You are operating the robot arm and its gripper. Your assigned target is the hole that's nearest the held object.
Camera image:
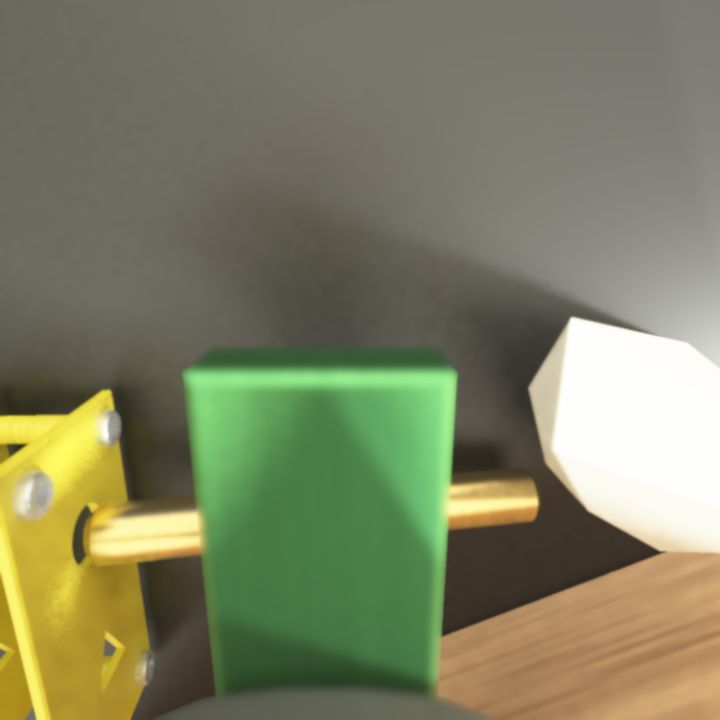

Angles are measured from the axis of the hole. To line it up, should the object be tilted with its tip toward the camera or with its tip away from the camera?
Tilt it 5° with its tip away from the camera.
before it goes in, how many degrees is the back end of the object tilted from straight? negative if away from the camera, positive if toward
-5°
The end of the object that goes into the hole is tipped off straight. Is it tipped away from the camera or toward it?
toward
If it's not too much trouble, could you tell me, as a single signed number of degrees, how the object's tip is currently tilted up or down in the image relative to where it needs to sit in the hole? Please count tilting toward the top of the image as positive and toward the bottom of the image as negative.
-4°
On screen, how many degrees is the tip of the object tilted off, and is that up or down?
4°, down
